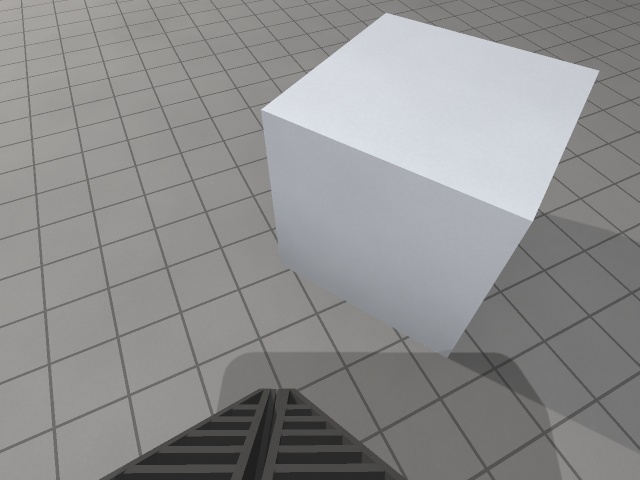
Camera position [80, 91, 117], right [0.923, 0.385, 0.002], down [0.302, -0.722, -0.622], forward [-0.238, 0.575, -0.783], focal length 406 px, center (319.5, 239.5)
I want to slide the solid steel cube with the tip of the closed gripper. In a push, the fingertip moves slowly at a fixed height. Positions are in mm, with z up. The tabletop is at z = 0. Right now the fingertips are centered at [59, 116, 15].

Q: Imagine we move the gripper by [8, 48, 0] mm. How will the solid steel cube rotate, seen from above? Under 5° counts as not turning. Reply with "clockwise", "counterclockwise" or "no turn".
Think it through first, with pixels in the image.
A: The push goes from [277, 398] to [371, 262].
In the image, it goes mostly up.
The center of mass is at [415, 182]. Projected to the push's height, it's at [406, 217].
The push's line passes through the center of mass.
Pushing up, through the center of mass, slides it with almost no turn.
Answer: no turn
